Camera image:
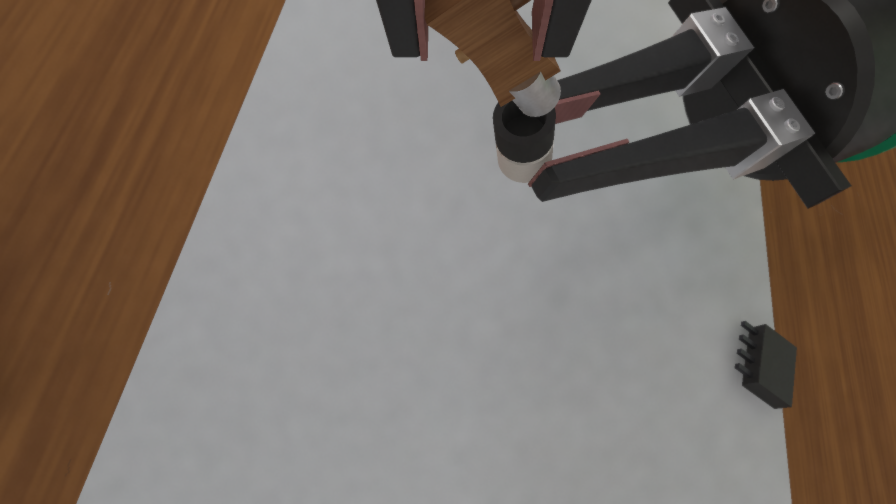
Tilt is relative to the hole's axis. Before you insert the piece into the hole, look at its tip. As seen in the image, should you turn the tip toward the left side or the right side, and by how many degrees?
The left side, 21.6 degrees
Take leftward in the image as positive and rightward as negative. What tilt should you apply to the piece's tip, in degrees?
21.6°
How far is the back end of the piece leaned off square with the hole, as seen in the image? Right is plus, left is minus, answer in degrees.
-21.6°
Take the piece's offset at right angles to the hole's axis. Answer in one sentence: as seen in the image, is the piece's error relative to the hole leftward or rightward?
Its error is rightward.
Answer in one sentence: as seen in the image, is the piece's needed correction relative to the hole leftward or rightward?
Its needed correction is leftward.
